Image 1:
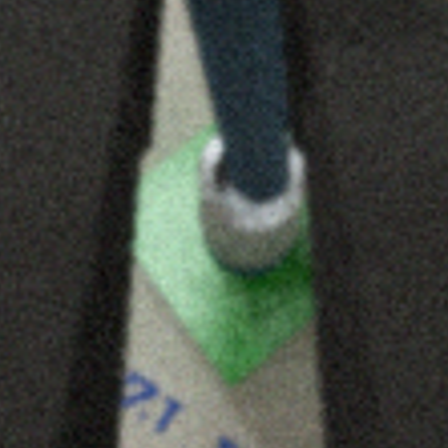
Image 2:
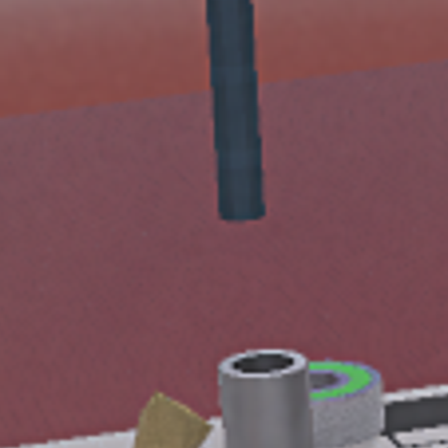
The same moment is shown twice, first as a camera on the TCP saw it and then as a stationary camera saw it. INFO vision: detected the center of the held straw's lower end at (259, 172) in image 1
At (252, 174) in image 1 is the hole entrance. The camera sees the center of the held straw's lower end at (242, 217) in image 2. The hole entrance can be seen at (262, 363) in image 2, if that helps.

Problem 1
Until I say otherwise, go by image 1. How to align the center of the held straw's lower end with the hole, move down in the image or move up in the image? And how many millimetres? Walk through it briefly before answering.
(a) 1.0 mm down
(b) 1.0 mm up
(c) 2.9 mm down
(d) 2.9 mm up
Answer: Leading end at (259, 172), hole at (252, 174)
Gap along the axis ≈ 28.8 mm
Pushed straight in, it lands at (257, 194)
Its miss has a component of 19.8 px down in the image
Scale that way ≈ 6.94 px/mm
Offset = 19.8 / 6.94 = 2.9 mm
So: d
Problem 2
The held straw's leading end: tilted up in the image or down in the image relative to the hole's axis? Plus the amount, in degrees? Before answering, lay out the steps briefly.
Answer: Leading end at (259, 172)
50 mm back along its center line: (245, 76)
If it were straight, that would be at (266, 113)
The difference has a component of 37.0 px up in the image
At about 10.11 px/mm, that's 37.0 / 10.11 = 3.7 mm
Its tail end leans asin(3.7 / 50) = 4° that way, so its leading end points down in the image
So: 4° down
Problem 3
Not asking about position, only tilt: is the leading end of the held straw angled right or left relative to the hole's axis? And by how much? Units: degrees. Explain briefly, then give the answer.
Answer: Leading end at (259, 172)
50 mm back along its center line: (245, 76)
If it were straight, that would be at (266, 113)
The difference has a component of 20.6 px left
At about 9.93 px/mm, that's 20.6 / 9.93 = 2.1 mm
Its tail end leans asin(2.1 / 50) = 2° that way, so its leading end points right
So: 2° right
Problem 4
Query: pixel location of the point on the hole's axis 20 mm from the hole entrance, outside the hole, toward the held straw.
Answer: (253, 158)
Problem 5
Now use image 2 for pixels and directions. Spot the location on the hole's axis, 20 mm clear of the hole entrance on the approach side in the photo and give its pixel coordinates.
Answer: (254, 259)
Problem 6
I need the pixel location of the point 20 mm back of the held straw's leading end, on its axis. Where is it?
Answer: (235, 107)
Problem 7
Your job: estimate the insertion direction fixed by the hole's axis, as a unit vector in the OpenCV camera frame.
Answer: [0.10, 0.96, 0.24]
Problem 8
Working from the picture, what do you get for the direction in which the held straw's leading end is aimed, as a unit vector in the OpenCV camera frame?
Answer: [0.08, 0.98, 0.16]
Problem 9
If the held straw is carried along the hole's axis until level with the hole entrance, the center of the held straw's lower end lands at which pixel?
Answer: (255, 368)
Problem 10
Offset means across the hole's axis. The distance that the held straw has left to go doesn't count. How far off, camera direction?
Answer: 2.6 mm too close to the camera.
